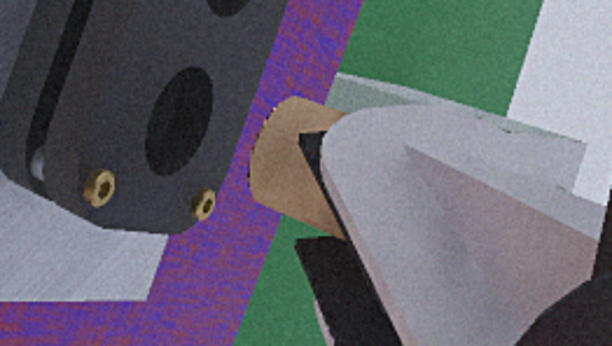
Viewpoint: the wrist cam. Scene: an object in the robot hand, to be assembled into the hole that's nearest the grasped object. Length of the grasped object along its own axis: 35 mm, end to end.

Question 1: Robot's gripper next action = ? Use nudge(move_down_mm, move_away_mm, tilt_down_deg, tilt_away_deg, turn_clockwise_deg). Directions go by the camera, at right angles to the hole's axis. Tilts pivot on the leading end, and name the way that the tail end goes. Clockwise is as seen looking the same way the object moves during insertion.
nudge(1.3, -6.8, 0, 0, 0)

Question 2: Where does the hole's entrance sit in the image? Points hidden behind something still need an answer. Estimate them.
[180, 121]

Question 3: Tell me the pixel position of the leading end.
[276, 148]

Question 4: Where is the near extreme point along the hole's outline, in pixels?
[152, 110]

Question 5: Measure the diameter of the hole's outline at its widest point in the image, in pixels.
115

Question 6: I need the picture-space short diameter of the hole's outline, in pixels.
58

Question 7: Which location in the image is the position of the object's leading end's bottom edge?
[258, 198]

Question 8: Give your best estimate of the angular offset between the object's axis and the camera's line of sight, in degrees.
66

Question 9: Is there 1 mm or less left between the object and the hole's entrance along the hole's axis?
No

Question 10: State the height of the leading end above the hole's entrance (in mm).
11.4

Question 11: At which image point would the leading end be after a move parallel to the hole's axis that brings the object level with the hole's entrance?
[205, 121]

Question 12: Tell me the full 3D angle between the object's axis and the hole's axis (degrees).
0
